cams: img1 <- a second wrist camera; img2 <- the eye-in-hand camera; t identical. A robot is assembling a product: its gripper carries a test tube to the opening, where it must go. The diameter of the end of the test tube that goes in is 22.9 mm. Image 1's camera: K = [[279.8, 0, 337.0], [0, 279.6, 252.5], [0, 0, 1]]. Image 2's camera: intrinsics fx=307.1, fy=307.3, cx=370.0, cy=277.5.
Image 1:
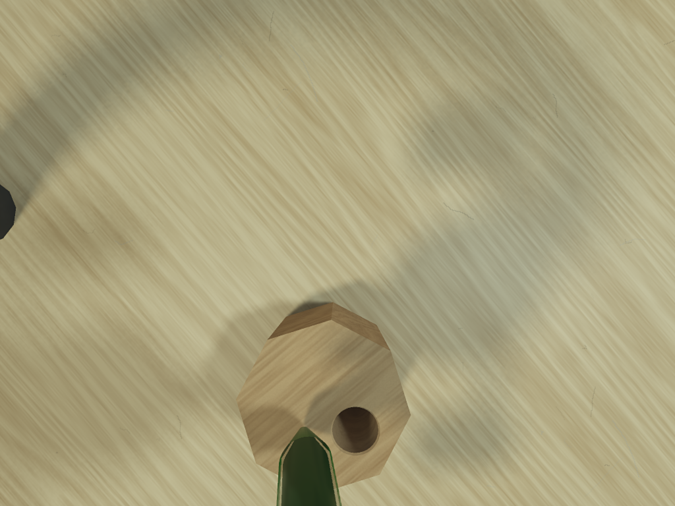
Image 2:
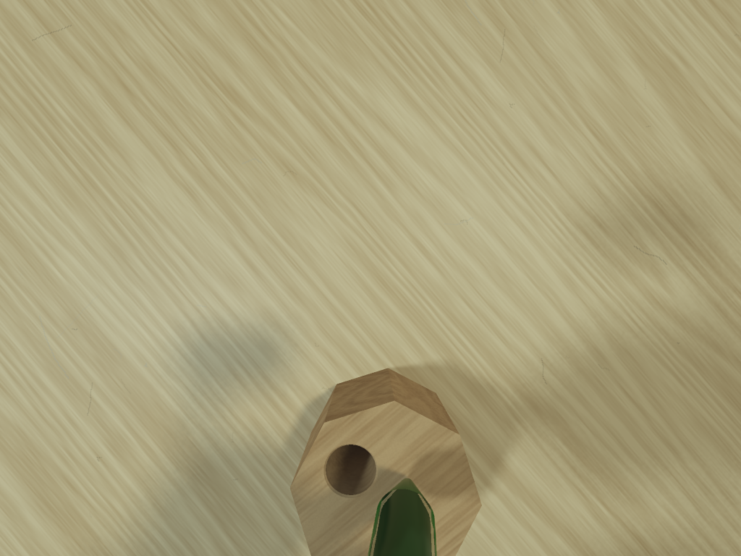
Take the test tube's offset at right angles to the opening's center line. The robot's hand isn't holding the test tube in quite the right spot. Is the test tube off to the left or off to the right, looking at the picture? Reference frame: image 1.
It's off to the left.

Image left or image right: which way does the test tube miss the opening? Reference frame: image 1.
Image left

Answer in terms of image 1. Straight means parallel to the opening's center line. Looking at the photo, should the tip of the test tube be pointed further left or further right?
It should be pointed further right.

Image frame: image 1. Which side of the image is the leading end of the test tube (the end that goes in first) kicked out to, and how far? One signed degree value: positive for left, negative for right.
9°

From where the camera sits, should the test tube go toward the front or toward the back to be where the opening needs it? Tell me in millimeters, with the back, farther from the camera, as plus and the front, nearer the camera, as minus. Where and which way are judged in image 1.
+1.7 mm

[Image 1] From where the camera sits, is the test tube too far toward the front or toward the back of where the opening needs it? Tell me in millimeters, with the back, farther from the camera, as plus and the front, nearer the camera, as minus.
-1.7 mm

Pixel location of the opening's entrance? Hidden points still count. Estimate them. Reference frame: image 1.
(355,430)

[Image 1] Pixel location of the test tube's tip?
(303,432)

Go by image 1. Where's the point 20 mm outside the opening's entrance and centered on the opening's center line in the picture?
(358,459)

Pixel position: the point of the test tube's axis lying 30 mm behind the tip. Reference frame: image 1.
(307,481)

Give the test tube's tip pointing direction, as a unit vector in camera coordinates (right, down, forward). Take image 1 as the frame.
[-0.16, -0.01, 0.99]

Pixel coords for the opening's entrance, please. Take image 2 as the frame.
(350,470)

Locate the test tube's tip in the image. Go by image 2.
(407,484)

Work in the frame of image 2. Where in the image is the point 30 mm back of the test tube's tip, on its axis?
(403,538)

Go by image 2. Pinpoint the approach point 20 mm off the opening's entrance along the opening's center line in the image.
(347,501)

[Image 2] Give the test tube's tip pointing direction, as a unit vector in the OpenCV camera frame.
[0.16, 0.01, 0.99]

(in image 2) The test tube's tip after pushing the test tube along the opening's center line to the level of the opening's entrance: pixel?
(406,476)

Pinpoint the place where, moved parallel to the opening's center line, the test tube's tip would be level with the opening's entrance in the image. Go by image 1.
(305,425)

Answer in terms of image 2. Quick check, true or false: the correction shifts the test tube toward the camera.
True

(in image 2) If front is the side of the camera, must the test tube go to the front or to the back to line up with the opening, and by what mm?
To the front, 3.8 mm.
